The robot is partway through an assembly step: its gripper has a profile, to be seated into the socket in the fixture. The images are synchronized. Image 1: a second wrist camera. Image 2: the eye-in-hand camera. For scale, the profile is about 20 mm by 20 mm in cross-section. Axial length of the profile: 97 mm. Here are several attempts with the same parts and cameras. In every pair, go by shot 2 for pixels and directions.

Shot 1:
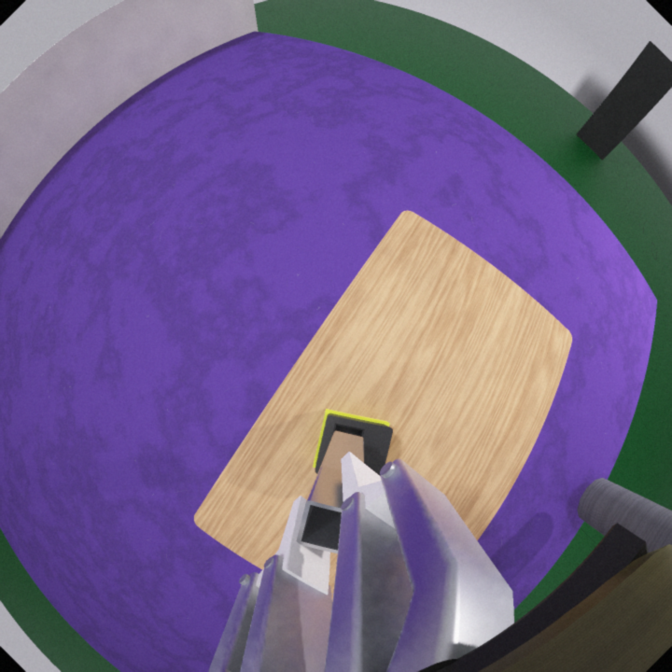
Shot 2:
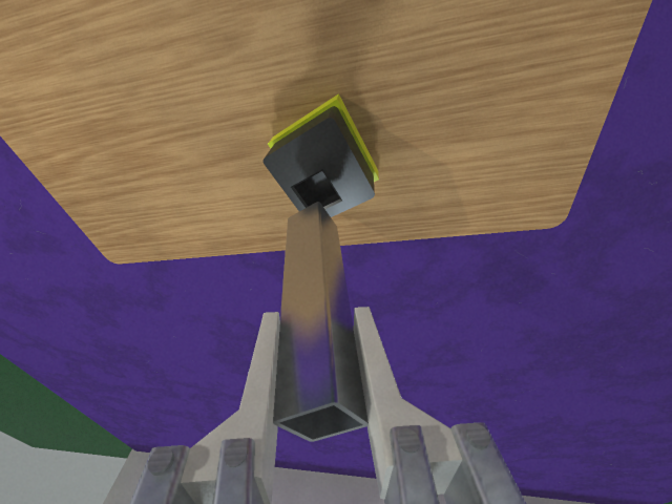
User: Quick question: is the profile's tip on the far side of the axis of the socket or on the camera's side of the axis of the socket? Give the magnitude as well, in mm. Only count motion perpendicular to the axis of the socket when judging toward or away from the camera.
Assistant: Far side, 1.6 mm
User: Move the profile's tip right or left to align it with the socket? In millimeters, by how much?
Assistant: Left, 2.0 mm
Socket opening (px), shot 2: (316, 193)
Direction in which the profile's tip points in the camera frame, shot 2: [-0.06, -0.63, 0.77]

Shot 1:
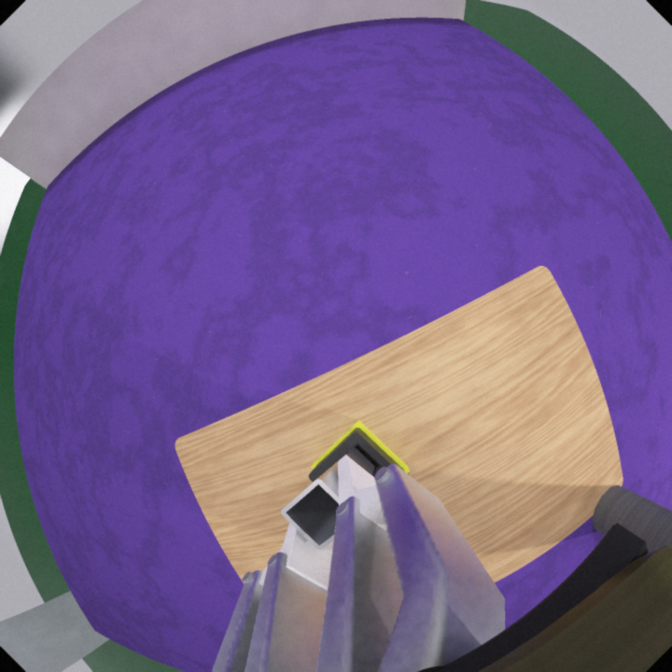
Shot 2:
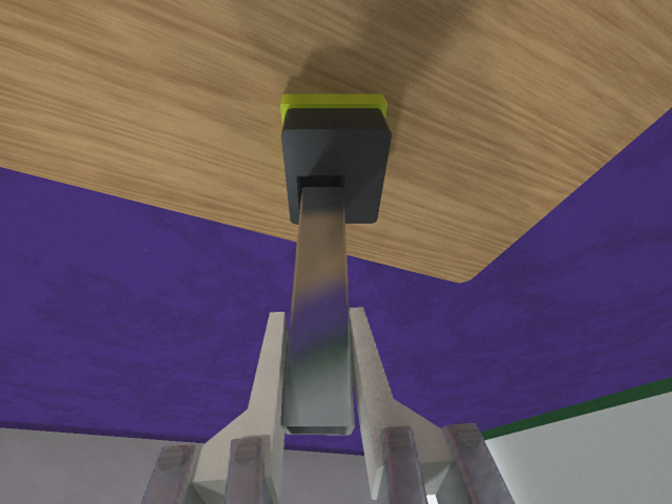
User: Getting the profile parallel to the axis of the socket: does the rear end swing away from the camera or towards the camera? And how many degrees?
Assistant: Towards, 6°
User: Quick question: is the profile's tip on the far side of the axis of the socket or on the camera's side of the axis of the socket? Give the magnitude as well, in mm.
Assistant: Far side, 1.6 mm
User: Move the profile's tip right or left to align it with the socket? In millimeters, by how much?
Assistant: Left, 0.9 mm
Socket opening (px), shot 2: (321, 196)
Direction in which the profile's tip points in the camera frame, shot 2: [0.01, -0.78, 0.63]
